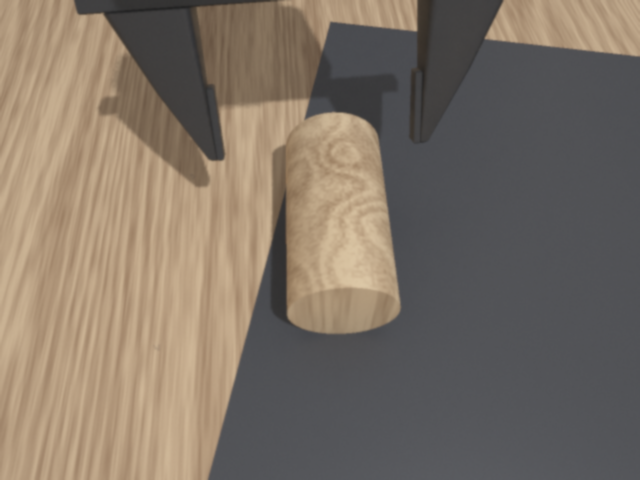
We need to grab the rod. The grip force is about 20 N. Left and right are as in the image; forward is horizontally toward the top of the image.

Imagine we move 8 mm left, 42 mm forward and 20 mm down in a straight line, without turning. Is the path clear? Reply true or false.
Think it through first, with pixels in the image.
Path of the gripper's tip: (319, 149) to (301, 104)
Height above the table: 39 mm to 20 mm
Nothing is in the way.
Answer: true
